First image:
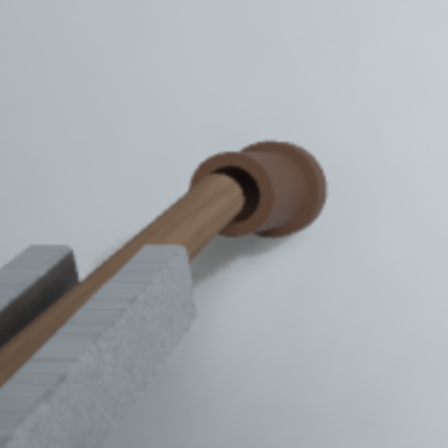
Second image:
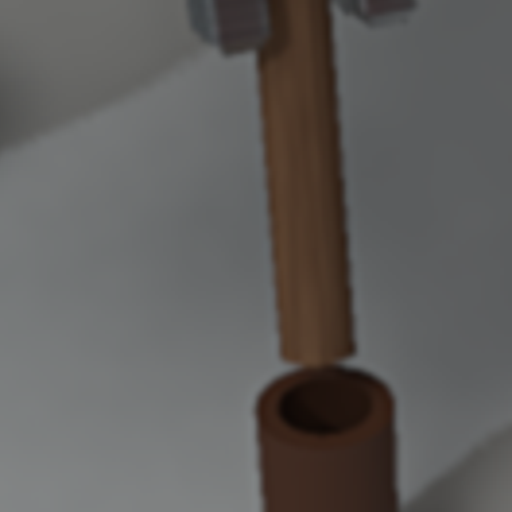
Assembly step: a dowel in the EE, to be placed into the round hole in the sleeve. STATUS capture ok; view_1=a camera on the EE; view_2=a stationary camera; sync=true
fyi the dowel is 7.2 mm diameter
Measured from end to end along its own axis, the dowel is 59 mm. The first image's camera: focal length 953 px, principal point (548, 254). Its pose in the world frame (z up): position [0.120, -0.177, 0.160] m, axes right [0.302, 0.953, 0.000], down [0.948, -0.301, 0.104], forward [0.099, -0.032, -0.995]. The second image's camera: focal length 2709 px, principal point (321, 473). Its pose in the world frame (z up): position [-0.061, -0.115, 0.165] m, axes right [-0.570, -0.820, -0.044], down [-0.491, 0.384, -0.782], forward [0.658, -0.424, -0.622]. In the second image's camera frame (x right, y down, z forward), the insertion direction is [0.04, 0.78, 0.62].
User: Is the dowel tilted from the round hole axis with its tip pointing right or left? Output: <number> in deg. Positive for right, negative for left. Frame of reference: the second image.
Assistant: 1
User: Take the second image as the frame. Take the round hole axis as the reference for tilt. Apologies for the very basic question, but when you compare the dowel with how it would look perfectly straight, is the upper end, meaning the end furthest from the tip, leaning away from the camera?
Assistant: Yes
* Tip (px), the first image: (220, 196)
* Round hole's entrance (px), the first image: (231, 194)
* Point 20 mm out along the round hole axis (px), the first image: (182, 200)
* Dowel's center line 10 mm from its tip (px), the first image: (193, 221)
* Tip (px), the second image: (318, 354)
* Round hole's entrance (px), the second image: (324, 406)
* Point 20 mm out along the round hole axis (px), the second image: (315, 229)
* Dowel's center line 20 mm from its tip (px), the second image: (302, 144)
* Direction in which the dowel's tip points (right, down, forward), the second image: [0.07, 0.94, 0.35]
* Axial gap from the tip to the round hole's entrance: 6.2 mm
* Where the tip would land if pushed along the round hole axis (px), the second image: (321, 406)
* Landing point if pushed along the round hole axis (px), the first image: (233, 194)
